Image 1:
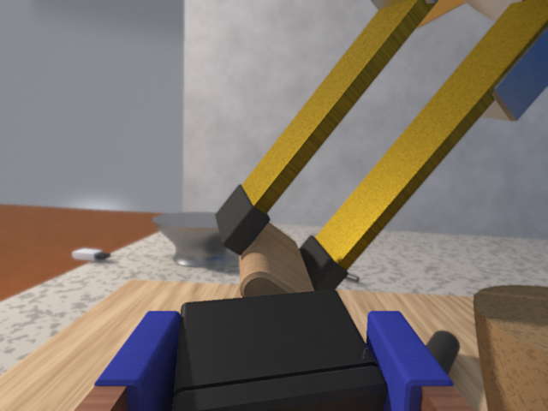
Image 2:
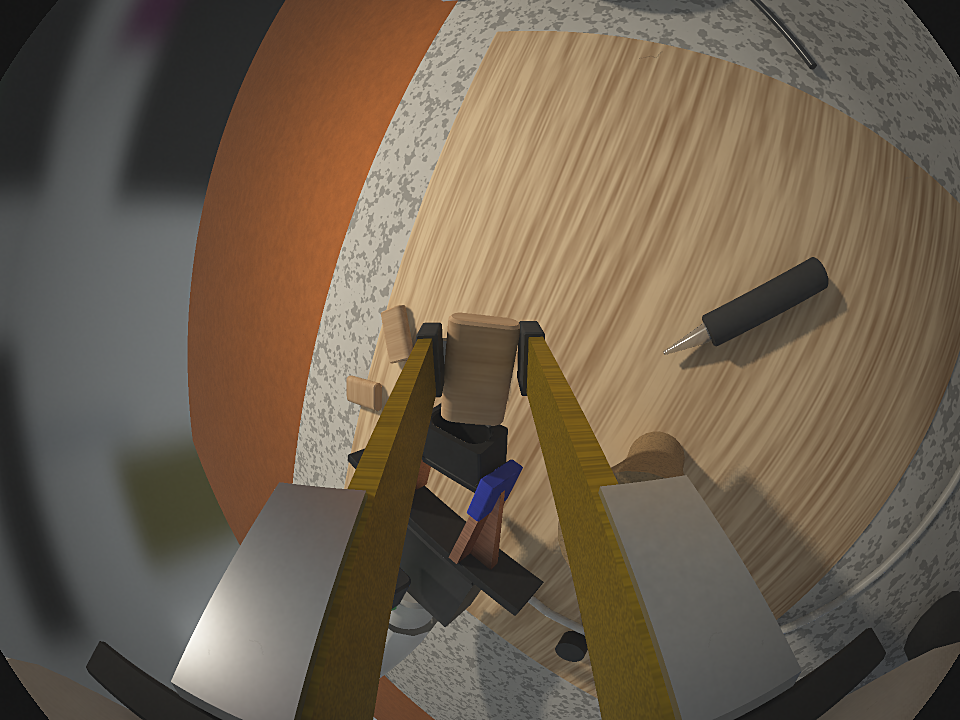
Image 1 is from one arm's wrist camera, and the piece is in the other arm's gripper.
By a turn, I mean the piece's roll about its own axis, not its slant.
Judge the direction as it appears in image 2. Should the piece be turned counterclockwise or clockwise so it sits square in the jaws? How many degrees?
0.3° counterclockwise
